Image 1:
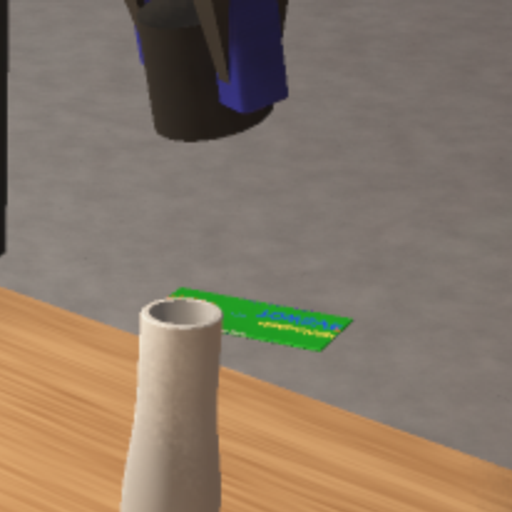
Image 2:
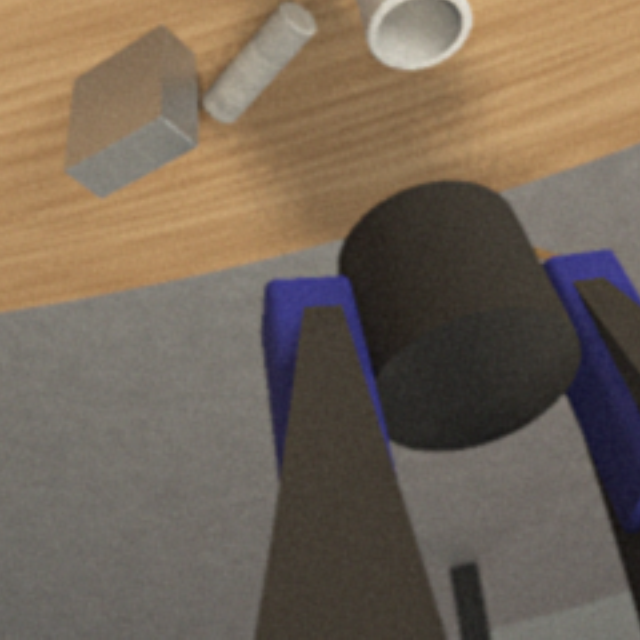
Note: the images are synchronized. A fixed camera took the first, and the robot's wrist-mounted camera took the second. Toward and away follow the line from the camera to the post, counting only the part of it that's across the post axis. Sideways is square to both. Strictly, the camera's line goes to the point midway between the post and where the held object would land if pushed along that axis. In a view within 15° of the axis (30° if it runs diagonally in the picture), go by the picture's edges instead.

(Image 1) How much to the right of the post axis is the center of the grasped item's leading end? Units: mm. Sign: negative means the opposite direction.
+4.0
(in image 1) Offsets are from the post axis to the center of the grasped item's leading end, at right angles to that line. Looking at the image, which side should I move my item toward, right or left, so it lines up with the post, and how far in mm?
Left, 4.0 mm
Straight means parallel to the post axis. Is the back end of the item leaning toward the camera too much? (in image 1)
Yes
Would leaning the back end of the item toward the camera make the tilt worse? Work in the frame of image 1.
Yes
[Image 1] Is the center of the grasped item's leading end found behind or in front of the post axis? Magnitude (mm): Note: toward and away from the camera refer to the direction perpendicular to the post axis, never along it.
7.0 mm in front
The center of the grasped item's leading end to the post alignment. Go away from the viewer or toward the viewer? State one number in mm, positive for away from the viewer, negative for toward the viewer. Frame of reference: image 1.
+7.0
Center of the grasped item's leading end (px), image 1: (213, 117)
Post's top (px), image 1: (182, 312)
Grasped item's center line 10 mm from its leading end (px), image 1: (206, 69)
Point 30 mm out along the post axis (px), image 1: (190, 177)
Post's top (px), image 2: (420, 30)
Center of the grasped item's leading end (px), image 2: (429, 253)
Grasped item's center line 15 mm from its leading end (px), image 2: (458, 334)
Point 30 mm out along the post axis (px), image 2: (463, 165)
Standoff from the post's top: 44.8 mm
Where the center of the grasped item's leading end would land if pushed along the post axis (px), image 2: (372, 32)
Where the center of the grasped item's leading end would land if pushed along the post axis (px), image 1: (200, 325)
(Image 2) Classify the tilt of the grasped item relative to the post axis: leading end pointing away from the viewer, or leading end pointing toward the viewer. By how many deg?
11.9° away
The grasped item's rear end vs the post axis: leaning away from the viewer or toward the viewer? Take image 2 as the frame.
Toward
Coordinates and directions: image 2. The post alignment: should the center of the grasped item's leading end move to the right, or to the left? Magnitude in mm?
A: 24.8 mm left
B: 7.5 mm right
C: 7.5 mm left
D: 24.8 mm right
B
